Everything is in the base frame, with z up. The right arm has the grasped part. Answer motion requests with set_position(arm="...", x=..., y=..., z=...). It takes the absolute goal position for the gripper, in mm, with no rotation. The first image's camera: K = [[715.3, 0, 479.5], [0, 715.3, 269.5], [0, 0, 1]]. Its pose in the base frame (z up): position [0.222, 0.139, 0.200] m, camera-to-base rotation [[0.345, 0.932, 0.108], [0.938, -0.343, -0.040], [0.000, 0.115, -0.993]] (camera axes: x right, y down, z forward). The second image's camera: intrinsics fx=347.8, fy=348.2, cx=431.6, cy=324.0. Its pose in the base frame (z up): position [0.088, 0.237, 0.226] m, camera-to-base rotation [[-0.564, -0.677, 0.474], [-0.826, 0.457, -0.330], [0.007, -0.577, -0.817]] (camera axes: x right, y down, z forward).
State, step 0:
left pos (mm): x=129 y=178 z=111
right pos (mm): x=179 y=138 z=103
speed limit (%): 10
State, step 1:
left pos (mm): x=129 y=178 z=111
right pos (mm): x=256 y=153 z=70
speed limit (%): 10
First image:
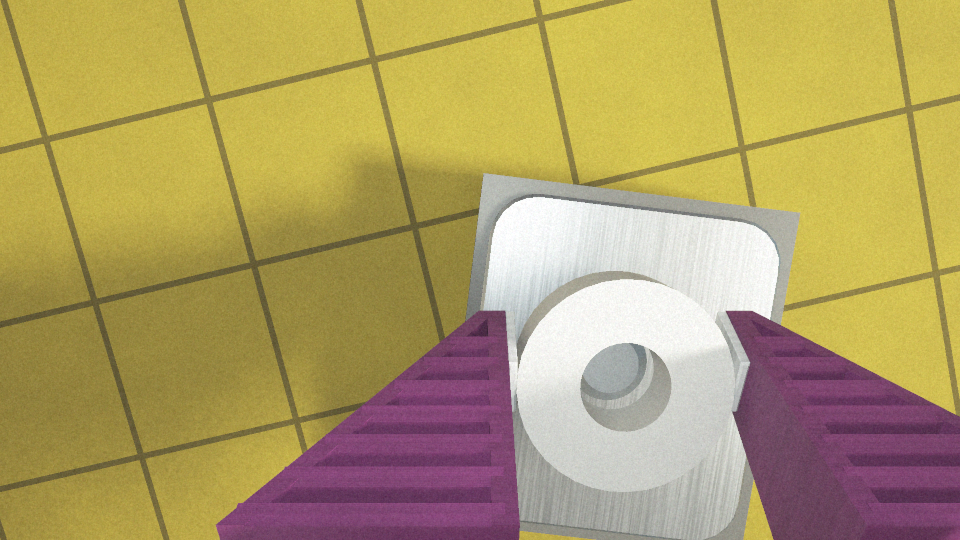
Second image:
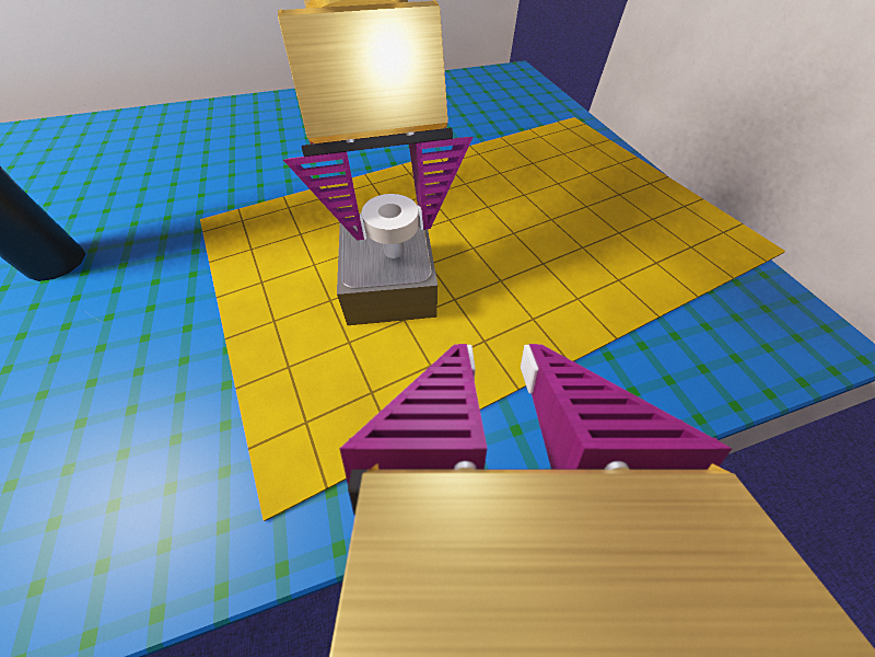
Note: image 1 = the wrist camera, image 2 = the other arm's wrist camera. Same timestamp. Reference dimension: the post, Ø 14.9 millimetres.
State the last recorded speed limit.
10%
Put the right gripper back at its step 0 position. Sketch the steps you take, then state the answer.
Now at x=256 y=153 z=70
Move by x=-77 y=-15 z=33
x: 256 - 77 = 179
y: 153 - 15 = 138
z: 70 + 33 = 103
So: set_position(arm="right", x=179, y=138, z=103)
